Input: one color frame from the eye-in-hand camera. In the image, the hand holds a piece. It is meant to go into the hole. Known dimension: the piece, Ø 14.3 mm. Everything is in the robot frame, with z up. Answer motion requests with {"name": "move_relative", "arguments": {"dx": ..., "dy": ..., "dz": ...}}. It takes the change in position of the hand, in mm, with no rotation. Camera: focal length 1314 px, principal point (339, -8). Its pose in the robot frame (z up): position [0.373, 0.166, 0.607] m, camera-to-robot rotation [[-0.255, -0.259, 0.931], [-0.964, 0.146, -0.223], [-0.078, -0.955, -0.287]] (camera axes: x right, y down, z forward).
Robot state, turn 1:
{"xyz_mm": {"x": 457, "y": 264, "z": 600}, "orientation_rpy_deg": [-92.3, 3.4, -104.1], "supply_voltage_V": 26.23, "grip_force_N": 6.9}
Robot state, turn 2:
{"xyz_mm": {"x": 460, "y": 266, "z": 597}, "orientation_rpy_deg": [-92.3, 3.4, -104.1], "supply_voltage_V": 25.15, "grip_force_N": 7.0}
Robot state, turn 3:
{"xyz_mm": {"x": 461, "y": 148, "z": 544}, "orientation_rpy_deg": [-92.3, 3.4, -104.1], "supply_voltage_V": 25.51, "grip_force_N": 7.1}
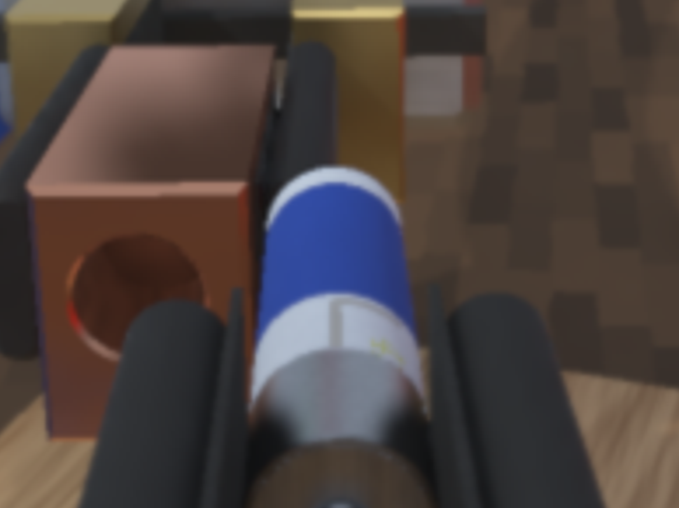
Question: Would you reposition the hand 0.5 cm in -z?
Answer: {"name": "move_relative", "arguments": {"dx": 0, "dy": 0, "dz": -5}}

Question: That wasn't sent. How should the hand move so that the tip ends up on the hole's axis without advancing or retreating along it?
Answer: {"name": "move_relative", "arguments": {"dx": 6, "dy": 22, "dz": -9}}

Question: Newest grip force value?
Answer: 7.1 N

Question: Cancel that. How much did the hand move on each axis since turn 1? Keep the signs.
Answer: {"x": 4, "y": -116, "z": -56}
